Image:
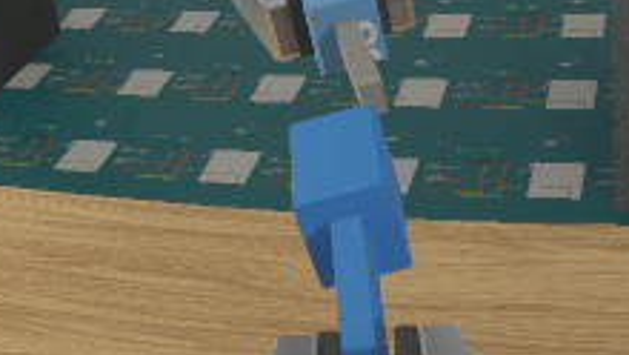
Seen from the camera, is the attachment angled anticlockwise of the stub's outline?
Yes
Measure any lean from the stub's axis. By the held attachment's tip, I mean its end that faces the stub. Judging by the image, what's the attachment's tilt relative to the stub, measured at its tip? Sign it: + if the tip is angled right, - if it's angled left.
6°
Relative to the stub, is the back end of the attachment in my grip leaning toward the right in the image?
No
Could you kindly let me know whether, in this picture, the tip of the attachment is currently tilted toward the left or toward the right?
The tip is tilted toward the right.
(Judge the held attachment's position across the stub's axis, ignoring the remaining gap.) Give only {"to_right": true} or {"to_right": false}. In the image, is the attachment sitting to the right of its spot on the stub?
{"to_right": false}
